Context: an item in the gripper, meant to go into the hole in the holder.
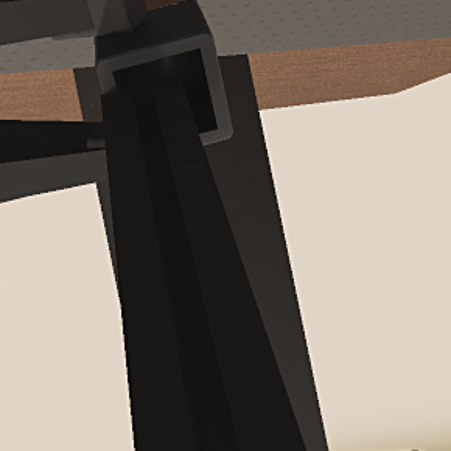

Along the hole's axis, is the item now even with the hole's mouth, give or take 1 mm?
Yes
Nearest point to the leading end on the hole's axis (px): (166, 101)
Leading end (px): (149, 120)
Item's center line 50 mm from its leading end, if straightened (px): (175, 269)
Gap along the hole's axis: 0.3 mm
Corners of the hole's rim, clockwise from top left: (112, 71), (200, 48), (218, 129), (135, 150)
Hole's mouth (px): (166, 101)
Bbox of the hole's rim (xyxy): [112, 48, 218, 150]
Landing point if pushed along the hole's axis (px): (149, 119)

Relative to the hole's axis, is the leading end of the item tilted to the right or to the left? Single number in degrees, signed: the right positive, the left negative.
-1

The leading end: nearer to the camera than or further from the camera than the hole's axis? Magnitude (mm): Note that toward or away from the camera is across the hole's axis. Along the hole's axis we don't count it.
Further, 3.0 mm

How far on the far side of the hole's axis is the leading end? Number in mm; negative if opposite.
3.0

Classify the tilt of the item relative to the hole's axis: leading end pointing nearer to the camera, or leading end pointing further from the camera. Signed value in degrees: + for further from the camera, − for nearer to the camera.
0

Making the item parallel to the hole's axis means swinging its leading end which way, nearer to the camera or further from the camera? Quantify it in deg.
0 degrees
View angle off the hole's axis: 23 degrees

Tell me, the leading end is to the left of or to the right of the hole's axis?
Left

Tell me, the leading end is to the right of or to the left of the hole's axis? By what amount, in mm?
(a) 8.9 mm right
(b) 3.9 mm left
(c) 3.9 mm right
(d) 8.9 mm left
b

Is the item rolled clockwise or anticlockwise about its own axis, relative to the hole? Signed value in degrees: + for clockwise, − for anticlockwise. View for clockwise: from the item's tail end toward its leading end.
-1
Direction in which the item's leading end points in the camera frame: [-0.10, -0.53, 0.84]
